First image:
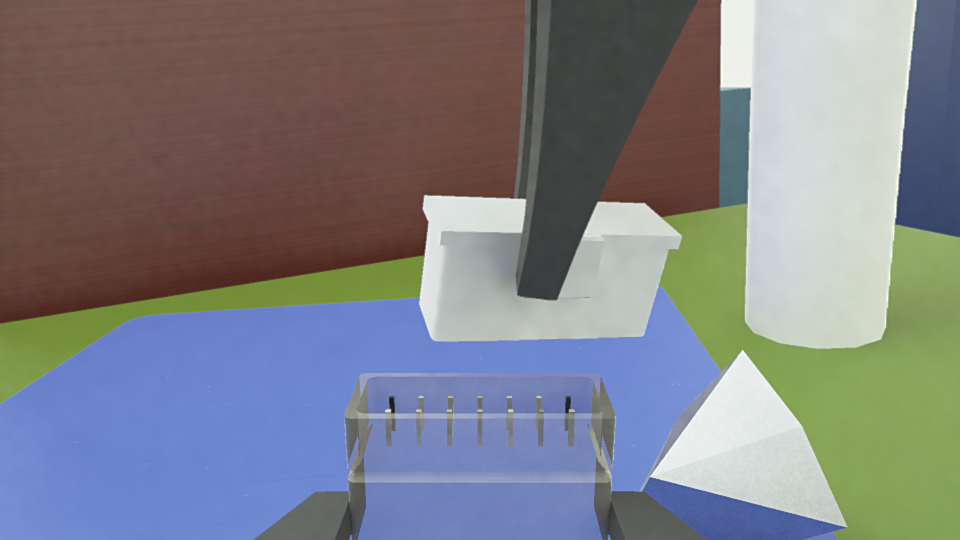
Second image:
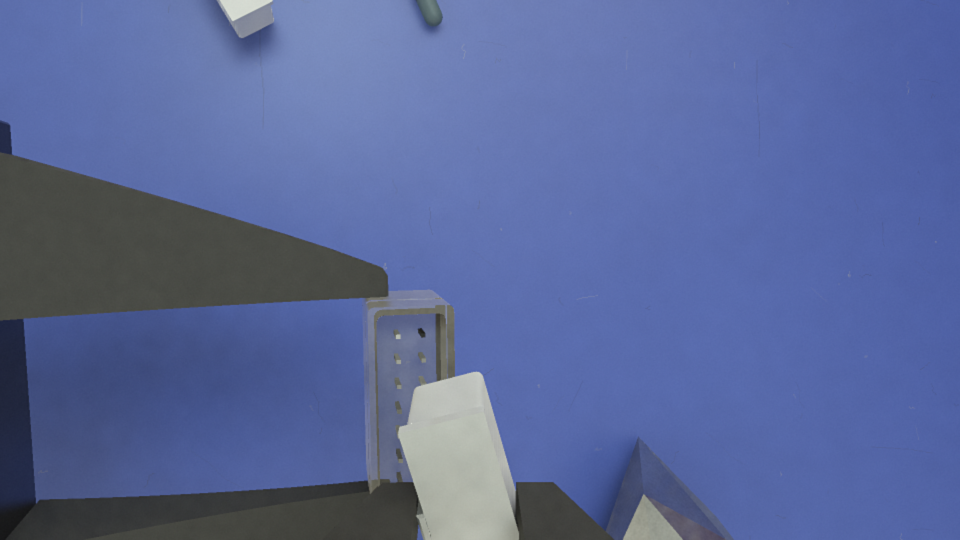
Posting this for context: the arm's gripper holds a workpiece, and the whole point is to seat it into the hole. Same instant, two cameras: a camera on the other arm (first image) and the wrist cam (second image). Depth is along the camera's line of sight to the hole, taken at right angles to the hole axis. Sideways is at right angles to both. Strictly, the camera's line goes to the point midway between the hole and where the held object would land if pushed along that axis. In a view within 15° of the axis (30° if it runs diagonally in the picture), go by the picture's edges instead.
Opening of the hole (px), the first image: (480, 393)
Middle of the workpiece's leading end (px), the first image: (532, 320)
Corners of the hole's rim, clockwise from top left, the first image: (368, 376), (591, 376), (605, 413), (354, 413)
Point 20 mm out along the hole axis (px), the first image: (480, 255)
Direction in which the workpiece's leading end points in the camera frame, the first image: [-0.14, 0.88, 0.45]
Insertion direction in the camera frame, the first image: [0.00, 0.96, 0.28]
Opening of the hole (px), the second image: (413, 413)
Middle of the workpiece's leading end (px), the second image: (474, 471)
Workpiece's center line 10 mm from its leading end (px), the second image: (474, 507)
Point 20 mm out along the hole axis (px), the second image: (429, 455)
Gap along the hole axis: 7.7 mm
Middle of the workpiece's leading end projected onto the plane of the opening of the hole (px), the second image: (465, 454)
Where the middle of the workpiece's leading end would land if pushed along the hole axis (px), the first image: (531, 368)

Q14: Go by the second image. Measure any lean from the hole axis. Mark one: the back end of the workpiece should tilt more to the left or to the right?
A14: right

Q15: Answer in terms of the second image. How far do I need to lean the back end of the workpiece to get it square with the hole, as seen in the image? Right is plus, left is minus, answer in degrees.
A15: 13°

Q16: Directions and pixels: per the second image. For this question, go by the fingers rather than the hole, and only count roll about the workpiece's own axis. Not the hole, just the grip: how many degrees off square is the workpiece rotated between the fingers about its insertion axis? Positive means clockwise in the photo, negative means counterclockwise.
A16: -15°

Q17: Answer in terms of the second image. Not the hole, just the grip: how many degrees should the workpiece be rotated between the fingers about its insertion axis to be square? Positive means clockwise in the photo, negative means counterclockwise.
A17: 15°

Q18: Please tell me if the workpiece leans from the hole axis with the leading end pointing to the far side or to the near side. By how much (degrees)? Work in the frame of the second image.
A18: 3° to the near side

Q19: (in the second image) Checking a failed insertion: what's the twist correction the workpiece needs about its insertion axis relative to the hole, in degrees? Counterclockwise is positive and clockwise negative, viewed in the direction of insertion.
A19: -15°

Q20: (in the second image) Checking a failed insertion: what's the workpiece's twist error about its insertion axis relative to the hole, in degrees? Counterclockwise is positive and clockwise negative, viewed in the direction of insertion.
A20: 15°

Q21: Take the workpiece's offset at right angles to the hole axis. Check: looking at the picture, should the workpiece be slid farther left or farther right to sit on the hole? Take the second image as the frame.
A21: Farther left

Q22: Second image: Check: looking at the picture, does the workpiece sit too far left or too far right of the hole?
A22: Too far right

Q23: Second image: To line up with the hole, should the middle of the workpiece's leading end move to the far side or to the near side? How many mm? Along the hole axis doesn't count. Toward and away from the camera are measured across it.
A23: 10.5 mm to the near side

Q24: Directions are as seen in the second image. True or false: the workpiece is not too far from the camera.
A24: False
